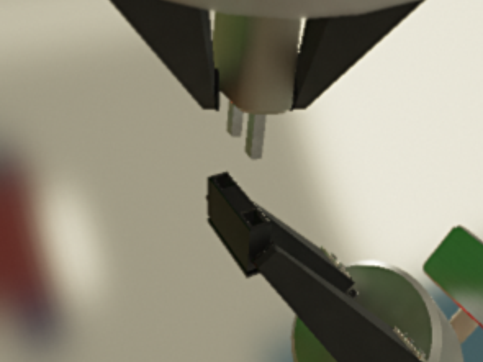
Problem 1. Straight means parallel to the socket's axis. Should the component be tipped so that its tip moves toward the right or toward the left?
Its tip should move toward the right.

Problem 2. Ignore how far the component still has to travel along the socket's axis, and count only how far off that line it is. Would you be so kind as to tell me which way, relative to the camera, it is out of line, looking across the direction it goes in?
Away from the camera

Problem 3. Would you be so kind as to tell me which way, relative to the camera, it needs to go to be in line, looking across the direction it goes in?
Toward the camera

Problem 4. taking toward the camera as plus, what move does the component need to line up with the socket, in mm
+12.0 mm

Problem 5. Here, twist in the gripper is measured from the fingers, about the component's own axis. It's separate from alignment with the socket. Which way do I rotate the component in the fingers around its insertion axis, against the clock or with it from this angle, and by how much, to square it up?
With the clock, 18°

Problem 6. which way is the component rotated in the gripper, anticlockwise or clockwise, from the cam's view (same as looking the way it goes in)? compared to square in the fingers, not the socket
anticlockwise

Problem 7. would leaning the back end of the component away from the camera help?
no

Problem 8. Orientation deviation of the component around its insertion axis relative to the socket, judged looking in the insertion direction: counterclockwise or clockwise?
clockwise

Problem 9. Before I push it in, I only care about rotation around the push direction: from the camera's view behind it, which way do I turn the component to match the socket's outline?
Counterclockwise
